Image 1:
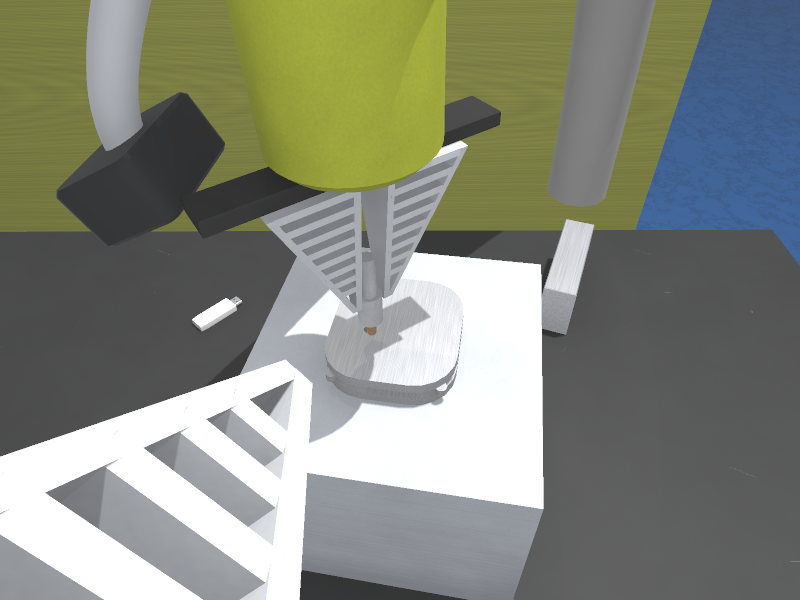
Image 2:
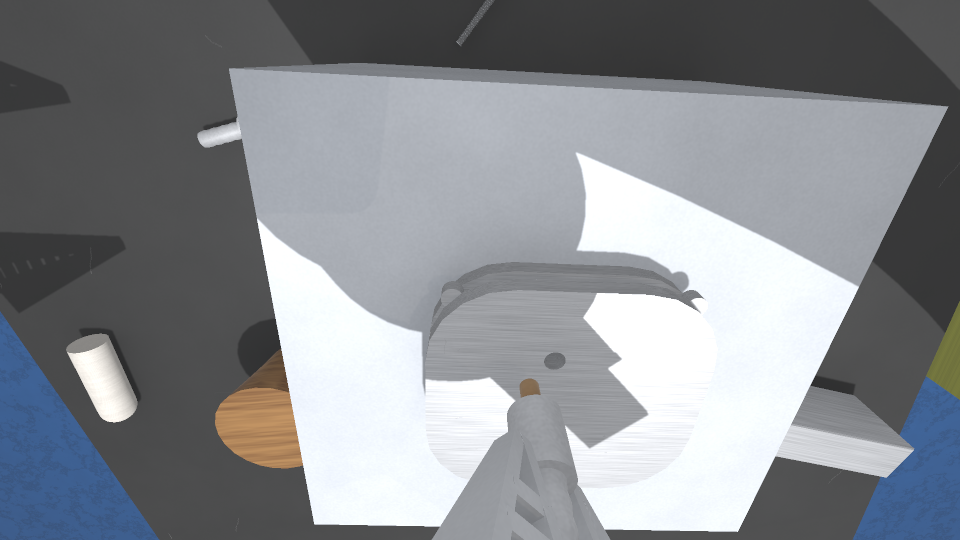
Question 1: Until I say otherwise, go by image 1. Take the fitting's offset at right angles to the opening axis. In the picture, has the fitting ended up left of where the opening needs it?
No
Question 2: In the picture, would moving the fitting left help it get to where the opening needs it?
Yes
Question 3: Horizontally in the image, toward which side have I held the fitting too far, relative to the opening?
The right.
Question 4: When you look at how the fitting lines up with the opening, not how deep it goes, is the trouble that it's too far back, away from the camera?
No
